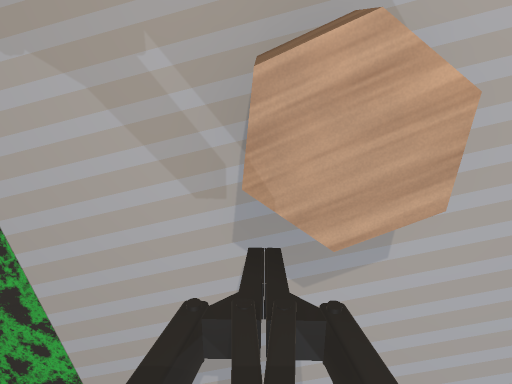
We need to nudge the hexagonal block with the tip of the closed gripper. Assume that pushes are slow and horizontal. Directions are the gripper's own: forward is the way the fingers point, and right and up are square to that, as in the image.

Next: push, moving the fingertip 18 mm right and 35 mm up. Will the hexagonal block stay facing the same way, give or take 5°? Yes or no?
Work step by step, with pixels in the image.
The push goes from [264, 264] to [314, 180].
In the image, it goes mostly up.
The center of mass is at [344, 128].
The push's line passes through the center of mass.
Pushing up, through the center of mass, slides it with almost no turn.
Answer: Yes

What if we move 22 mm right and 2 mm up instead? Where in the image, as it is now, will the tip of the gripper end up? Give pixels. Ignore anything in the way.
[321, 260]

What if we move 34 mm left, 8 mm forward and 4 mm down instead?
[181, 261]

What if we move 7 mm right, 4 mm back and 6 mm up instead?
[283, 256]

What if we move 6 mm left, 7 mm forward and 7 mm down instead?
[248, 269]

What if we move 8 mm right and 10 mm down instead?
[284, 286]

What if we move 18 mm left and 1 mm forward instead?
[218, 262]
